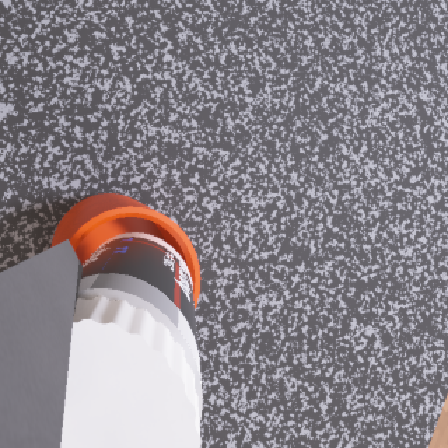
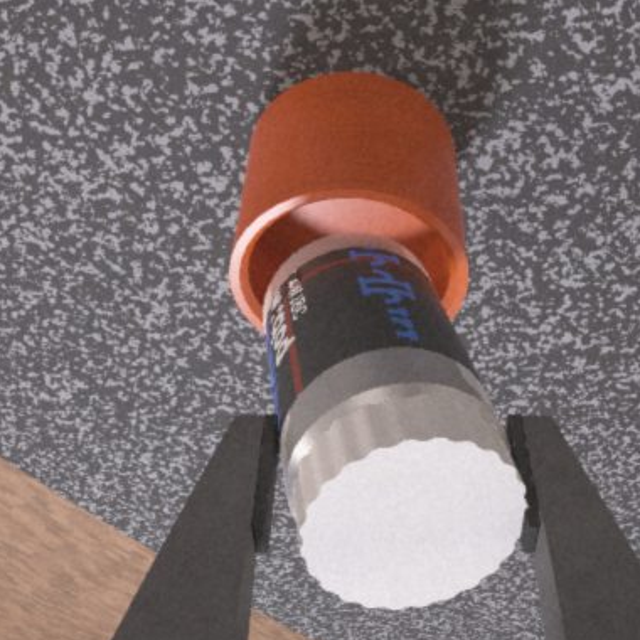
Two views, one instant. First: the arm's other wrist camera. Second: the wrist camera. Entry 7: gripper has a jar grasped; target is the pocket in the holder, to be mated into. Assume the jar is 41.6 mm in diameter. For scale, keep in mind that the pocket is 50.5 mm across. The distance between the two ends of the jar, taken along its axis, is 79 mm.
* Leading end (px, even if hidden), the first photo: (137, 287)
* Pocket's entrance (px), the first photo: (130, 282)
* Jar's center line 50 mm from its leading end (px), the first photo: (116, 353)
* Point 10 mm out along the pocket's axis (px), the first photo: (136, 291)
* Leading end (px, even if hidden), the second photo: (348, 307)
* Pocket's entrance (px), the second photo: (348, 282)
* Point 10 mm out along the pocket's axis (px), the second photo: (348, 311)
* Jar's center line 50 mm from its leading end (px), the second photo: (385, 430)
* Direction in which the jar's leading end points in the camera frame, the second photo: [-0.17, -0.57, 0.81]
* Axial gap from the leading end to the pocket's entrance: 8 mm
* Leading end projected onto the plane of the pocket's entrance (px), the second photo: (348, 285)
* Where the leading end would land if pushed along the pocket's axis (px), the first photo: (132, 281)

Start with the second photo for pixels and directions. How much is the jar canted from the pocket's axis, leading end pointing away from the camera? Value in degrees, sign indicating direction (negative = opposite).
+18

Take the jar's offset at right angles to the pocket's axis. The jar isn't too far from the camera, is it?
Yes, it is.

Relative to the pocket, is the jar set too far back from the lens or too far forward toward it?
Too far back from the lens, 1 mm.

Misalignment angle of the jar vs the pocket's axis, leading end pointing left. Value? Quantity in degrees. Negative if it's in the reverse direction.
+9
